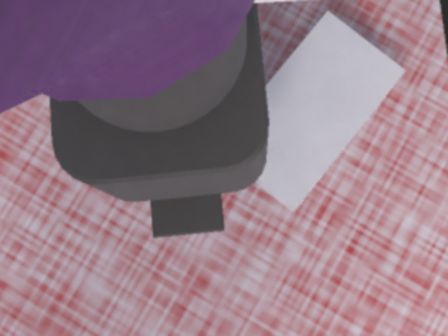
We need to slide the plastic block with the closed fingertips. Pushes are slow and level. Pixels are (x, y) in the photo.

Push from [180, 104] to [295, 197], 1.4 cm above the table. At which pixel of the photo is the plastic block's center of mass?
[310, 112]

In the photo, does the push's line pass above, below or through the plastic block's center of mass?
Below it

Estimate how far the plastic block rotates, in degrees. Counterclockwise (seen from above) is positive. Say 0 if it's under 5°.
46
